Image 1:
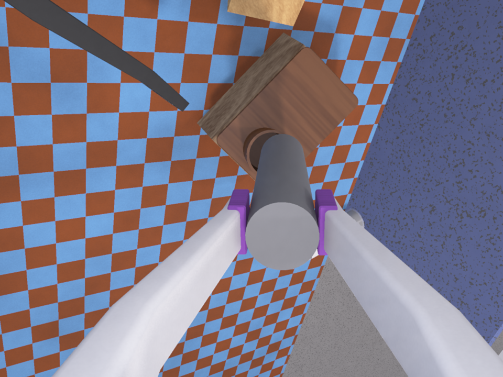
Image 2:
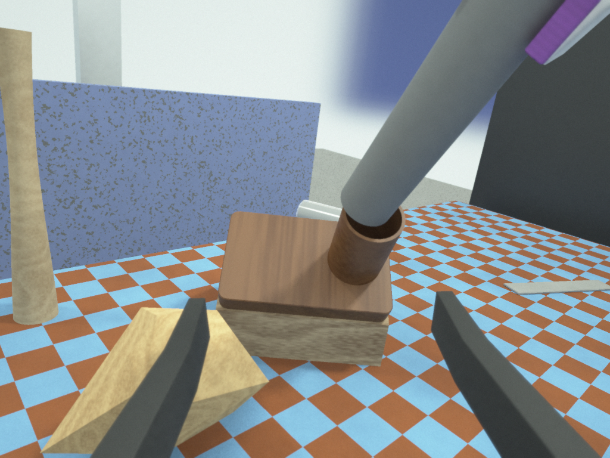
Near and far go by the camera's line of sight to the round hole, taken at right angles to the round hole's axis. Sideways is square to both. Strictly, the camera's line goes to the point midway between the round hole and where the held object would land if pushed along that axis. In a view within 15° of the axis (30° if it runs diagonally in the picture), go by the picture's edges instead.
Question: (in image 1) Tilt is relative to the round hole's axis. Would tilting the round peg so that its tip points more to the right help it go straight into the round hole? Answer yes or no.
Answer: no

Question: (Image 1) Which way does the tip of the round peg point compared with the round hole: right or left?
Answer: Right

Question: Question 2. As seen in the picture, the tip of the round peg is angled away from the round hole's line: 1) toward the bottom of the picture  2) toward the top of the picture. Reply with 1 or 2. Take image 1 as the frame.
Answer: 2

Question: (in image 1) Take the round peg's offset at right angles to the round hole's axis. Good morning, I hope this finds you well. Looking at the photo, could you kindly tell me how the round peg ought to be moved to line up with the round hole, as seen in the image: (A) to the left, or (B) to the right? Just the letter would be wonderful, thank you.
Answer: A
